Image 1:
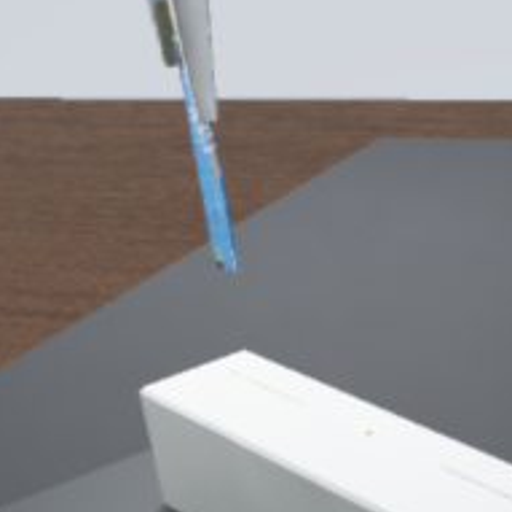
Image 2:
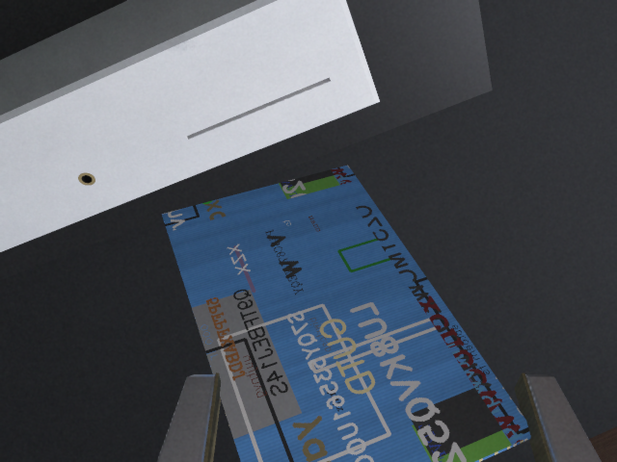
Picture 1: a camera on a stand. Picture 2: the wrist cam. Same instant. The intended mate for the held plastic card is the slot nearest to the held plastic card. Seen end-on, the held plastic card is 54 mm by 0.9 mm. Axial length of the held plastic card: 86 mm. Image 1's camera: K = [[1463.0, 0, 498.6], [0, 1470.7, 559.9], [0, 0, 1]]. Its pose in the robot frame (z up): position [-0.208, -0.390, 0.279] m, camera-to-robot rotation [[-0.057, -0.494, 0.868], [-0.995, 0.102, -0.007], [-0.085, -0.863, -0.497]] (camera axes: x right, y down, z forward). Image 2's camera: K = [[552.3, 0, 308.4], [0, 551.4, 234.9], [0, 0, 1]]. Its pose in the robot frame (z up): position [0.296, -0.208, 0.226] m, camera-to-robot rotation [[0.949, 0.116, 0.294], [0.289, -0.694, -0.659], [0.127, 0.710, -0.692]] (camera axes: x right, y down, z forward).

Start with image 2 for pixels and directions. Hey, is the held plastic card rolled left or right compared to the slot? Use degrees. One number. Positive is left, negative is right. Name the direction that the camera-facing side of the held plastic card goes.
-21
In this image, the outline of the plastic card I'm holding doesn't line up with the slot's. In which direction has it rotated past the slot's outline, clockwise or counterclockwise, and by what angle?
Clockwise, 21°.
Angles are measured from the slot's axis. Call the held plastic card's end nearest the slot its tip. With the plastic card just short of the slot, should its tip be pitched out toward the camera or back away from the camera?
Back away from the camera
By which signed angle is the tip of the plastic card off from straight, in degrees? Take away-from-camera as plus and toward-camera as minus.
-2°
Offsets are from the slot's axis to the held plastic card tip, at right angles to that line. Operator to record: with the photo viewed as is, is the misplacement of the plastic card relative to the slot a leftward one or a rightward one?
Leftward
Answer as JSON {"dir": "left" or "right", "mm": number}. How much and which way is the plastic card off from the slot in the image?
{"dir": "left", "mm": 1.9}
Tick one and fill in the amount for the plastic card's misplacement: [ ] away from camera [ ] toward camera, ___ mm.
Toward camera, 6.4 mm
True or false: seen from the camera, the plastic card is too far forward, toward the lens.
True
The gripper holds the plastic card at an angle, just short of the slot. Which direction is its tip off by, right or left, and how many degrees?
Left, 15 degrees
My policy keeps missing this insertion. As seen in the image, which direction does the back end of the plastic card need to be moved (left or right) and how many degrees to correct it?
Left, 15 degrees
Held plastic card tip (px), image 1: (227,269)
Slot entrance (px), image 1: (264,386)
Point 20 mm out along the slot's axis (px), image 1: (256,338)
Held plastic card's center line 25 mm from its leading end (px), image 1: (214,200)
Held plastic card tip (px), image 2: (258,189)
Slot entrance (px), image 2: (256,109)
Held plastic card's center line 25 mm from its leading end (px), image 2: (291,252)
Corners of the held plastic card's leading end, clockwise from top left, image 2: (166,212), (343,165), (343,168), (167,214)
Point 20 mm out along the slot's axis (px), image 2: (260,143)
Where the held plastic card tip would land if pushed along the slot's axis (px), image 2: (249,93)
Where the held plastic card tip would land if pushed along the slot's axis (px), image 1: (249,391)
